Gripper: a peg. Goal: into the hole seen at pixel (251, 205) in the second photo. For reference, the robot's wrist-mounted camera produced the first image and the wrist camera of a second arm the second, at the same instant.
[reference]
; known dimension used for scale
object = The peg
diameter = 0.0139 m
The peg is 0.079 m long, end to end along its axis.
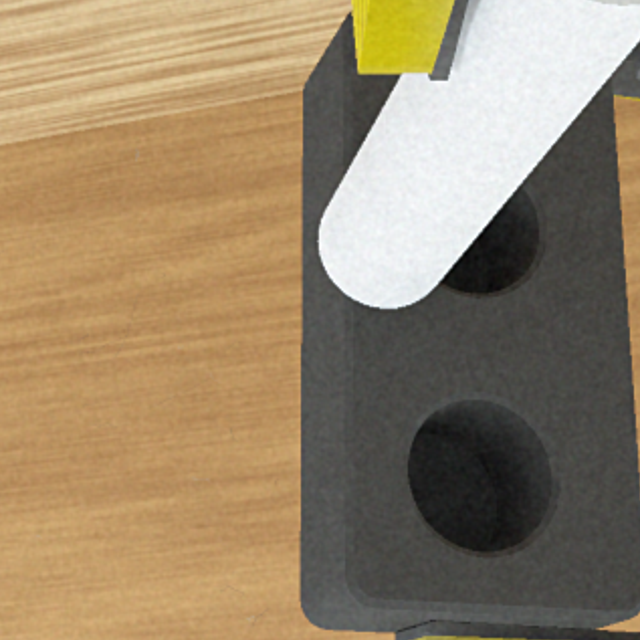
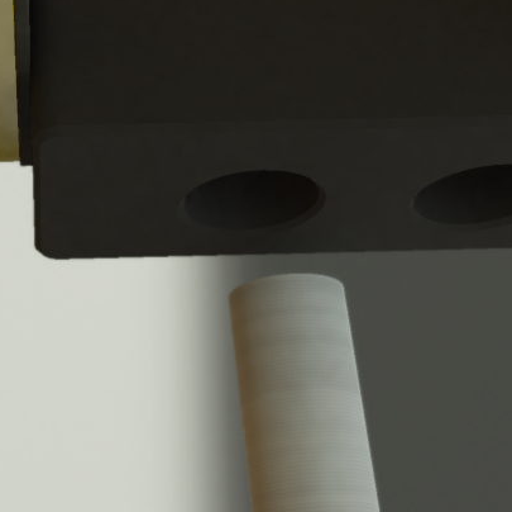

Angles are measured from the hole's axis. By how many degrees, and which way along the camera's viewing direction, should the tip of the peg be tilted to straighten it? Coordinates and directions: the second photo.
4° away from the camera
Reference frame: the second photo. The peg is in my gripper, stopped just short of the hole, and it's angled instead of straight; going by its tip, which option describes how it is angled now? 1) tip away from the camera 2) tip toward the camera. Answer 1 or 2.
2
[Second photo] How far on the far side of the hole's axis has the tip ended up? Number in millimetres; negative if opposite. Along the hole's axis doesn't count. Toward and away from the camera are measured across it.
12.7
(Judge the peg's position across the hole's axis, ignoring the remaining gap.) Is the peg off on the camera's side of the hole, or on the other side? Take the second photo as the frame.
the other side
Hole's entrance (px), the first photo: (473, 222)
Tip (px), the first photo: (383, 243)
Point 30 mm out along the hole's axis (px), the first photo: (566, 131)
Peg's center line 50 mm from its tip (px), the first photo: (502, 69)
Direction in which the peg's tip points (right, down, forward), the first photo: [-0.11, 0.42, 0.90]
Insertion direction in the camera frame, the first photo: [-0.18, 0.42, 0.89]
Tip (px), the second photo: (285, 293)
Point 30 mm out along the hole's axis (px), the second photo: (287, 469)
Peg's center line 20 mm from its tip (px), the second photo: (308, 463)
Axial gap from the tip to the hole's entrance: 6.0 mm
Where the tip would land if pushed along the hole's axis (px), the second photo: (278, 248)
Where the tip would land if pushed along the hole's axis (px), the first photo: (369, 259)
